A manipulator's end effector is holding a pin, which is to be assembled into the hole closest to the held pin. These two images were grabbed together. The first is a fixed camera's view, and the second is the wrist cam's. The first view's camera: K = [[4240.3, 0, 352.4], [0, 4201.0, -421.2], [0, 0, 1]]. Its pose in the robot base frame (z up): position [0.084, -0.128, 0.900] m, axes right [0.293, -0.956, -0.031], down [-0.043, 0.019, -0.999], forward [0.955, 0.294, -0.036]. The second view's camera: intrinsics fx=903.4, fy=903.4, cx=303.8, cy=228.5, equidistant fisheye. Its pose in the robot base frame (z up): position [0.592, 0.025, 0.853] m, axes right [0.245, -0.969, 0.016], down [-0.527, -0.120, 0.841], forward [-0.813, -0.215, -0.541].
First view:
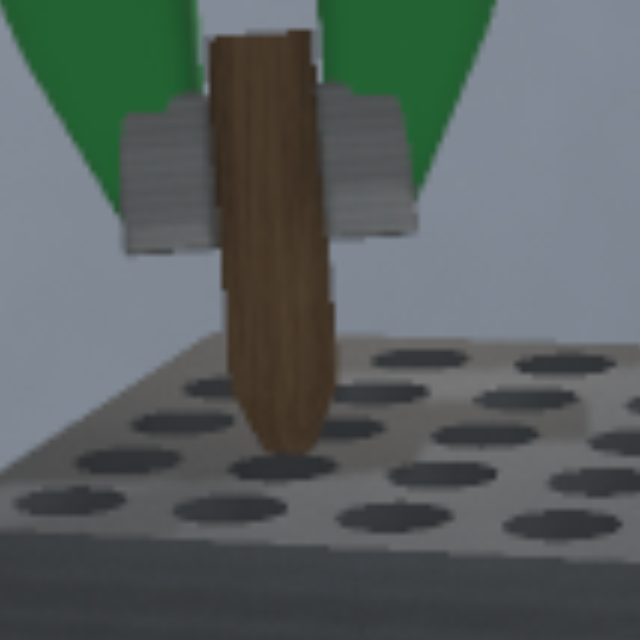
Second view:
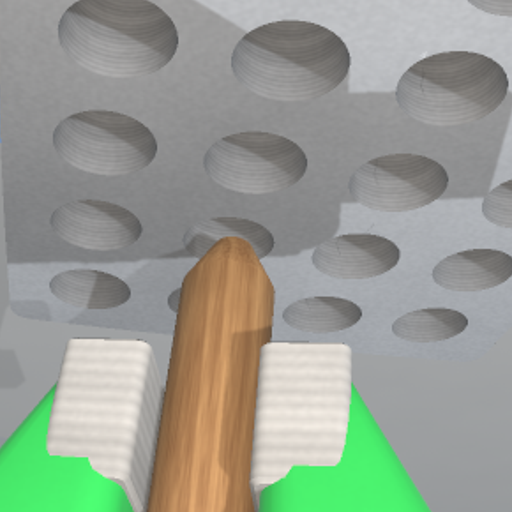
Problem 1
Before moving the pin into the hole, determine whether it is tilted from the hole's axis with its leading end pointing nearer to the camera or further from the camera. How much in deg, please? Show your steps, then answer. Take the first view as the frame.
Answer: If it were straight, the pin would be seen about 76° from end-on
It's seen about 87° from end-on
Its back end leans 87 - 76 = 11° further from the camera, so its leading end points nearer to the camera
Answer: Nearer, 11°
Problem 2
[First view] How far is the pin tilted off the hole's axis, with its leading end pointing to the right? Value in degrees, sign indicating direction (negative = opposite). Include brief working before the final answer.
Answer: Leading end at [289, 452]
30 mm back along its center line: [268, 162]
If it were straight, that would be at [280, 166]
The difference has a component of 12.0 px to the left
At about 9.65 px/mm, that's 12.0 / 9.65 = 1.2 mm
Its back end leans asin(1.2 / 30) = 2° that way, so its leading end points to the right
Answer: 2
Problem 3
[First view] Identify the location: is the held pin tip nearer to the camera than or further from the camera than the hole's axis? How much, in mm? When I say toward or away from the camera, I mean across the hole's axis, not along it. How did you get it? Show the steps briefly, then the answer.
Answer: The first view: leading end at [289, 452], hole at [282, 467]
The second view: leading end at [233, 249], hole at [228, 242]
Let g be the gap along the axis, d the offset away from the first view's camera, and s the offset to the right in the first view
s ≈ 0.7 mm
In the first view it looks 1.6 mm out along the axis: 0.97 g + 0.24 d = 1.6
In the second view it looks 0.9 mm out along the axis: 0.85 g - 0.52 d - 0.09 s = 0.9
Solving: g = 1.5 mm, d = 0.6 mm
Answer: Further, 0.6 mm
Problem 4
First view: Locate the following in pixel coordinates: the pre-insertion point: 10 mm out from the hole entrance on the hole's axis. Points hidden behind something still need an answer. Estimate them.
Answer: [279, 372]
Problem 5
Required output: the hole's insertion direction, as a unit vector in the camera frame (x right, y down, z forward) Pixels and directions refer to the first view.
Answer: [0.03, 1.00, 0.04]
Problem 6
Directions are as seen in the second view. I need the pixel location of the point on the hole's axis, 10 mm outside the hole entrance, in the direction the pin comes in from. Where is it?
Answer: [226, 311]
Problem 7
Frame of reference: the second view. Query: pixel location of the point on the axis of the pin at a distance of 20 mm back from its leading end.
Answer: [217, 382]
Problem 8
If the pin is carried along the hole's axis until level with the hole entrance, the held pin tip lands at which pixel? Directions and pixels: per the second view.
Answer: [233, 239]
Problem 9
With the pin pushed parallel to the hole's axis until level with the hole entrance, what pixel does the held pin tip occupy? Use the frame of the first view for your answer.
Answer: [289, 466]
